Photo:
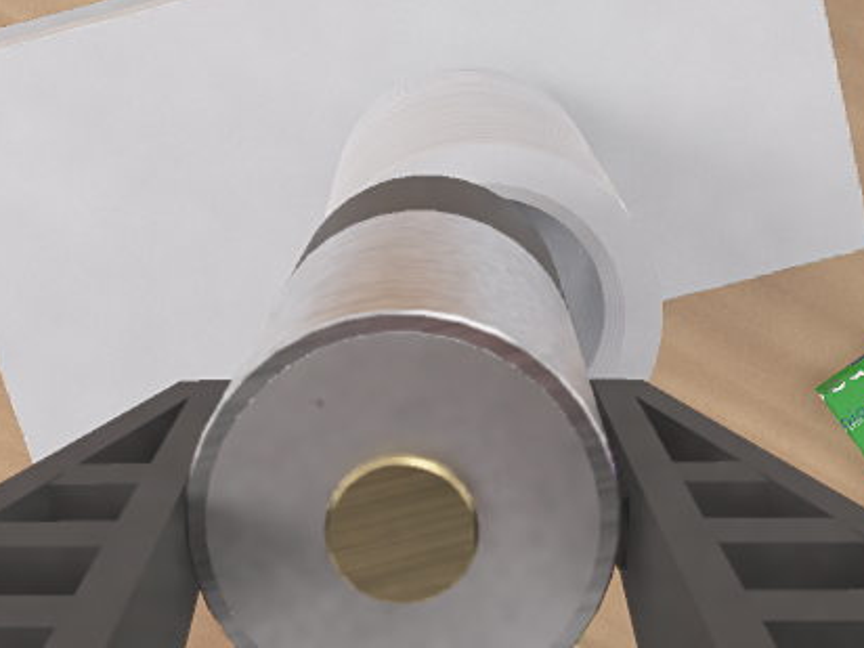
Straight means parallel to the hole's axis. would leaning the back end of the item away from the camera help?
yes

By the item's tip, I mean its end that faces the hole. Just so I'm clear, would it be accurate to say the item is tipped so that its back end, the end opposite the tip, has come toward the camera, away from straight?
Yes

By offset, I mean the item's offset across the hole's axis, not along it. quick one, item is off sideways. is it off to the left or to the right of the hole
to the left

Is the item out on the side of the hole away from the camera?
No

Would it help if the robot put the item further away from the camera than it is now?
Yes

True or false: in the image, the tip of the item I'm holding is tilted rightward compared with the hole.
True

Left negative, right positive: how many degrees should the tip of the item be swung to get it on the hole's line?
-2°

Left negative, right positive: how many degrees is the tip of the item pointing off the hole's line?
2°
